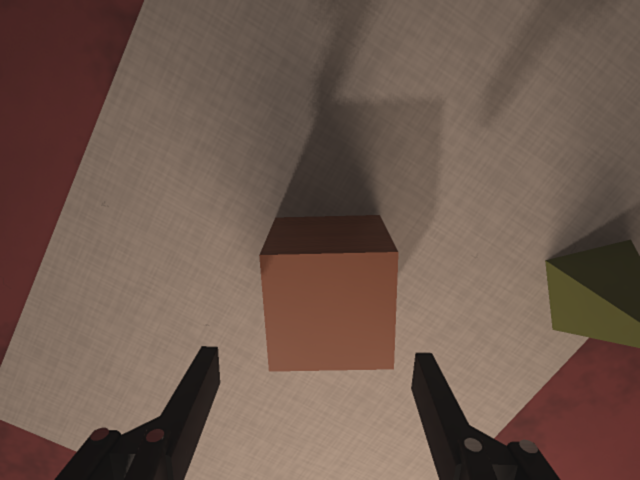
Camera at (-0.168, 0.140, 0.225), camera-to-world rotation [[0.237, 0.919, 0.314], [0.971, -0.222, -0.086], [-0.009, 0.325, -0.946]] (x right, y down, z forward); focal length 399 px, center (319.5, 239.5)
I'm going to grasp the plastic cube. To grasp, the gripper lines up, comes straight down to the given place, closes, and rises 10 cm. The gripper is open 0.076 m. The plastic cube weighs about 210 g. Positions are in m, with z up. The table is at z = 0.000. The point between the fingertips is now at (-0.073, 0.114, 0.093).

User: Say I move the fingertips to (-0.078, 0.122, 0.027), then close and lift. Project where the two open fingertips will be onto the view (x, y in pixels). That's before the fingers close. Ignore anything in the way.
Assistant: (260, 279) and (400, 283)

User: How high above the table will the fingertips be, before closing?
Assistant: 0.027 m

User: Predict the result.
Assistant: It's held firmly, and lifts cleanly.
